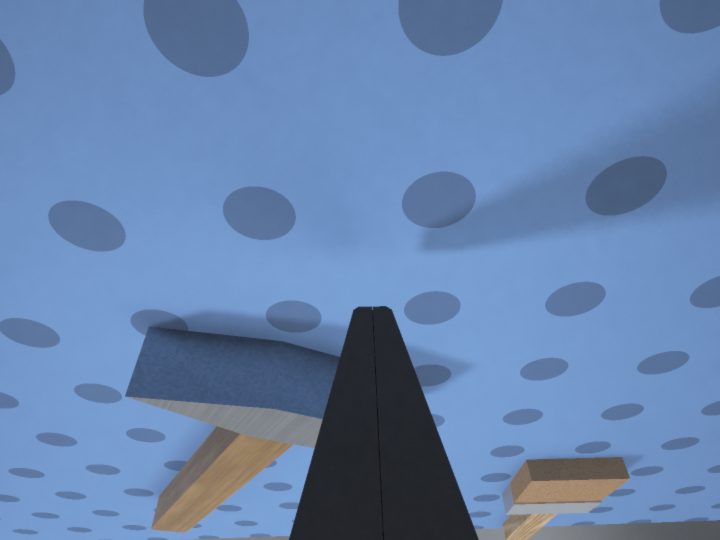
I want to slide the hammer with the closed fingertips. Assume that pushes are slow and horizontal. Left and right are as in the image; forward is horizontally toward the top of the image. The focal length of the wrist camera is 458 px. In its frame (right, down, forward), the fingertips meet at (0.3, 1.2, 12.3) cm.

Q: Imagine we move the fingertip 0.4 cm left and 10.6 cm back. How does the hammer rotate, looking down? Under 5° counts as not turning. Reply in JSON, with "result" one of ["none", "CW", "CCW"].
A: {"result": "CW"}

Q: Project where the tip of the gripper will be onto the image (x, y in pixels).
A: (358, 453)

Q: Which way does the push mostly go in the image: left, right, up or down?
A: down

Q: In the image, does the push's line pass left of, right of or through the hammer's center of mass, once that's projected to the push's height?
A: Right of it
